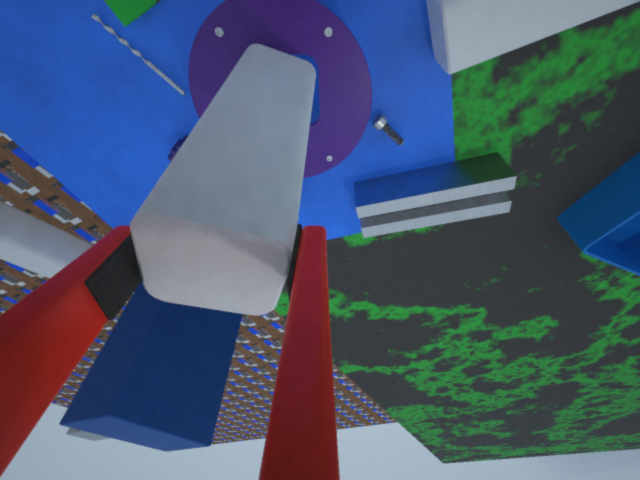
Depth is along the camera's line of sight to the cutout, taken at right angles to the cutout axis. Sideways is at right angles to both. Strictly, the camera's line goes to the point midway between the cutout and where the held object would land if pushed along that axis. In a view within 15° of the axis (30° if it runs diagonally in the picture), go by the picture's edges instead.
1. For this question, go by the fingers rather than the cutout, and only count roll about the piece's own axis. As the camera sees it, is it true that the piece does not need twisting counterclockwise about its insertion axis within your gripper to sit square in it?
No
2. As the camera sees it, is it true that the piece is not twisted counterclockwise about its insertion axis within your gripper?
Yes
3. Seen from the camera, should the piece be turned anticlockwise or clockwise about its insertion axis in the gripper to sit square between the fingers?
Anticlockwise
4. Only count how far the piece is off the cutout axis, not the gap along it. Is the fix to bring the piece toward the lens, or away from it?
Away from the lens, 1.1 mm.
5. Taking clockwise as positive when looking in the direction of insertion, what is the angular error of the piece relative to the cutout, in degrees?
18°
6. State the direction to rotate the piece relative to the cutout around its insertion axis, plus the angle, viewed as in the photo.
counterclockwise, 18°
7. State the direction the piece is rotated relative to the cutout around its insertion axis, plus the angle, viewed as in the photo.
clockwise, 18°
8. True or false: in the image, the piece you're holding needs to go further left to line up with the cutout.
False
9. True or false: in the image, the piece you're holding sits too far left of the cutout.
True
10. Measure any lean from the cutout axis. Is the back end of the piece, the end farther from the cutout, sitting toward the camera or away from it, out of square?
Away from it
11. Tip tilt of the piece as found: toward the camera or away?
As found, the tip is tilted 2° toward the camera.
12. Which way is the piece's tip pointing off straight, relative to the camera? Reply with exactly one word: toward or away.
toward
